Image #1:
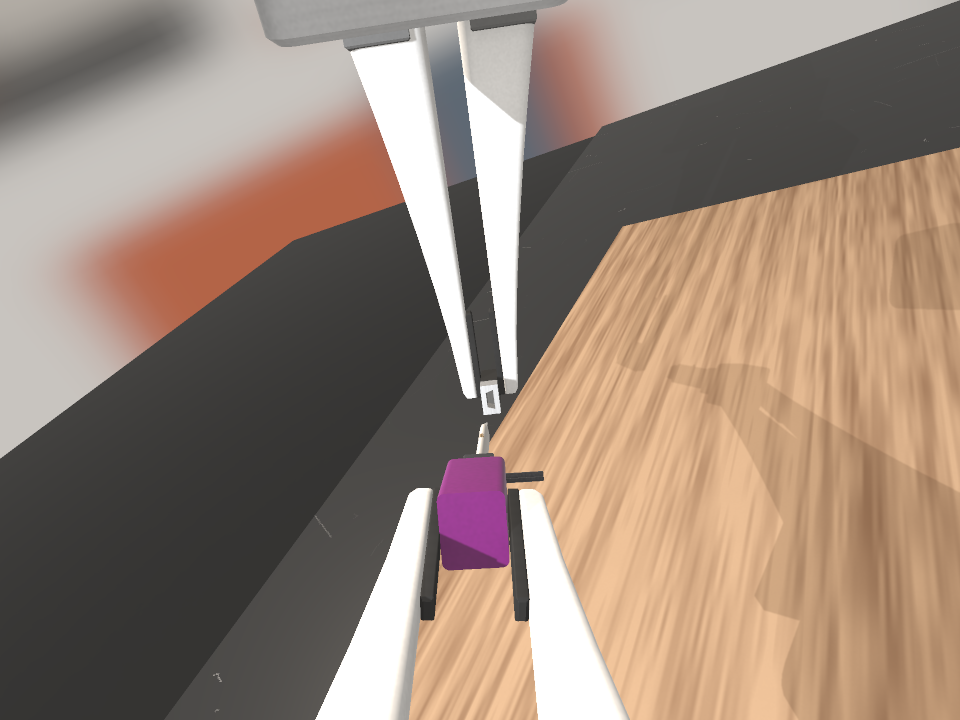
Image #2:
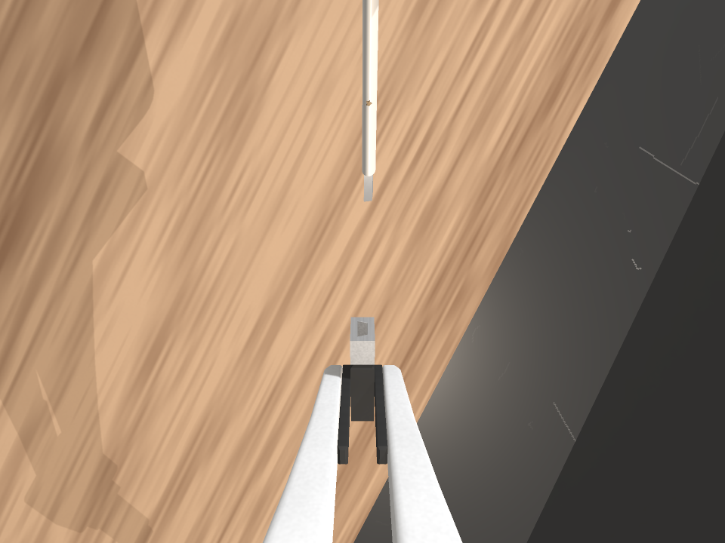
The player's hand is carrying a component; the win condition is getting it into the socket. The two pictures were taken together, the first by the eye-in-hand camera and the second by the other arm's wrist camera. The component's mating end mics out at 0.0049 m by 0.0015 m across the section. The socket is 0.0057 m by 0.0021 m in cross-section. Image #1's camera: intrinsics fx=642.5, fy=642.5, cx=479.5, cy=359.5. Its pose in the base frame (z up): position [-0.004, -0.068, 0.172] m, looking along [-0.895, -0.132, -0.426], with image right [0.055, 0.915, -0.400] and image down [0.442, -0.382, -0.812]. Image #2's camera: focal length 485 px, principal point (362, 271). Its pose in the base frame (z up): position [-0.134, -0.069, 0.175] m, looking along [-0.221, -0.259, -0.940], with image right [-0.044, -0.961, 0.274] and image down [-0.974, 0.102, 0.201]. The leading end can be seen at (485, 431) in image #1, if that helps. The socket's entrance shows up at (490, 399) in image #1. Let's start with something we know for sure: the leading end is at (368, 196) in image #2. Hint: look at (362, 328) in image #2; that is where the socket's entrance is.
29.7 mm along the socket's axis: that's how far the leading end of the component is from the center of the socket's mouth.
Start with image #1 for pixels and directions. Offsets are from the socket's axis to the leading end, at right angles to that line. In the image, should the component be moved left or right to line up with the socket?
Right
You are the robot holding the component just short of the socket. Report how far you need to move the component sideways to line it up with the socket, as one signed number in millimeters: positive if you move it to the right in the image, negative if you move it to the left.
+1.1 mm
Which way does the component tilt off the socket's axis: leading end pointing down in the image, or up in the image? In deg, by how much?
down, 4°
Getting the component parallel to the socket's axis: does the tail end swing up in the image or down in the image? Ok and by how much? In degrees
down, 4°
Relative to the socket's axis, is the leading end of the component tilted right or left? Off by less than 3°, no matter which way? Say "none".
none
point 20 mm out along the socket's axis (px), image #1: (489, 418)
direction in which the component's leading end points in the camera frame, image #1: [0.04, -0.13, 0.99]
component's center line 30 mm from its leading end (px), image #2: (370, 15)
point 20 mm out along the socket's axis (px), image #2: (362, 244)
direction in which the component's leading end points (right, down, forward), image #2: [0.00, 0.85, 0.53]
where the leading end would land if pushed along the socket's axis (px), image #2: (367, 327)
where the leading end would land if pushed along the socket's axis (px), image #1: (486, 401)
